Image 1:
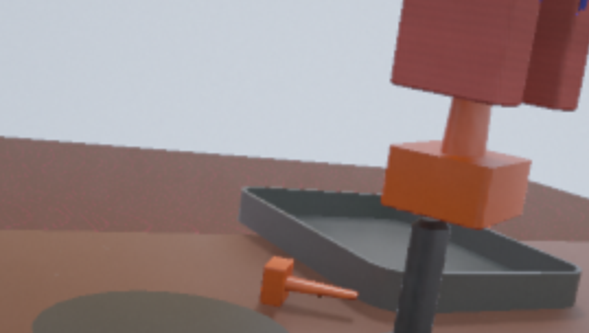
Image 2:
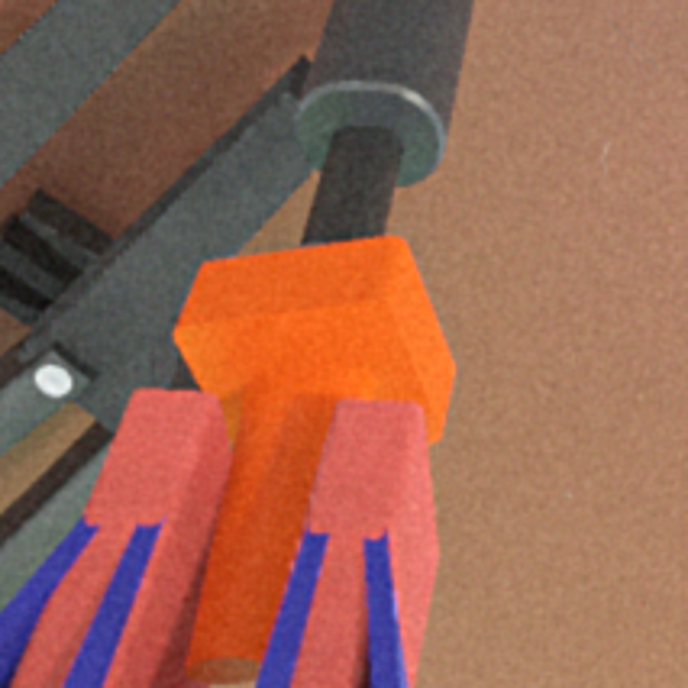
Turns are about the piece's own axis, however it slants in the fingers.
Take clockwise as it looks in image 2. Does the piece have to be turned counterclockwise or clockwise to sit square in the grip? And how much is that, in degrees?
Clockwise, 13°
